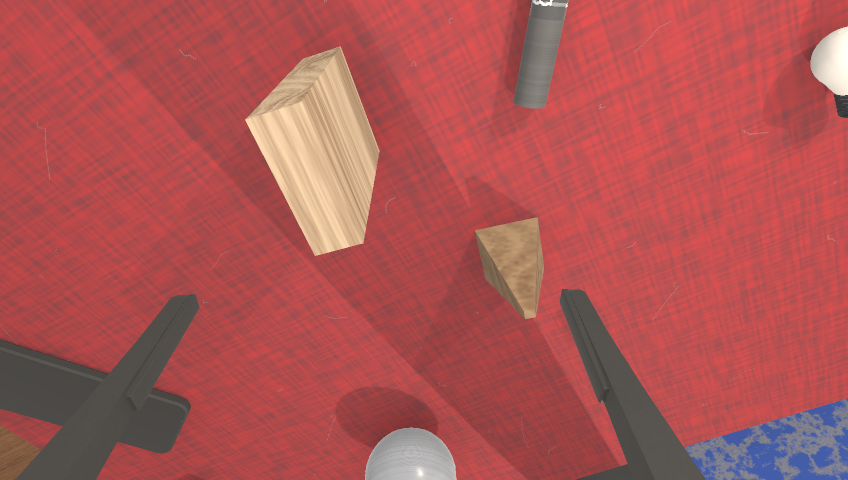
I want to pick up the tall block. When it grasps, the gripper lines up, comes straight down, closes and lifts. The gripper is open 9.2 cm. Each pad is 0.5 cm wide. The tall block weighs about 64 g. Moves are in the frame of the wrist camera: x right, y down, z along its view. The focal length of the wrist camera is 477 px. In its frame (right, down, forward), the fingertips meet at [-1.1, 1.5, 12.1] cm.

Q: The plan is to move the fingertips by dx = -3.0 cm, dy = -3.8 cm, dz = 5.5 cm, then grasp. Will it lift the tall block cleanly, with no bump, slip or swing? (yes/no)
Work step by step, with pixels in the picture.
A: Open fingertips: [187, 177] and [436, 174]
Their height above the table: 8.6 cm
Way in: clear.
The fingers overlap it by 0.8 cm from their tips.
Width at the pads: 2.1 cm
Once gripped, the pads press on it about 15° from head-on.
Weight: about 64 g
Center of mass: [329, 139], 0.1 cm horizontally from the middle of where it's gripped
The pads can hold that.
Answer: yes
